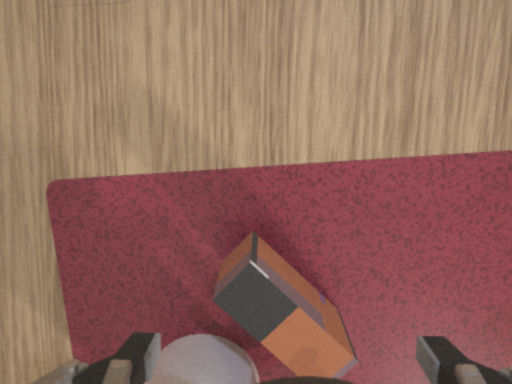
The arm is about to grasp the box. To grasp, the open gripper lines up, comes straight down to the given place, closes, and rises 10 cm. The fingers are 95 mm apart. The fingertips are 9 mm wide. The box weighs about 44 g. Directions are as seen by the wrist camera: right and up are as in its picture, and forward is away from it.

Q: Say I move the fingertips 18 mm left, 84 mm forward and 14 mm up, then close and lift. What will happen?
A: A finger catches its edge, and pushes it aside.

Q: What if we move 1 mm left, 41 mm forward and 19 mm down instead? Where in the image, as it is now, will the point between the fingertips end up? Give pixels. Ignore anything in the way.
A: (279, 354)

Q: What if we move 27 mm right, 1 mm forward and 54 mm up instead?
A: (358, 200)

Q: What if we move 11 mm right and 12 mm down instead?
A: (317, 378)

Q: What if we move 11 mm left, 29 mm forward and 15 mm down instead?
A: (257, 354)
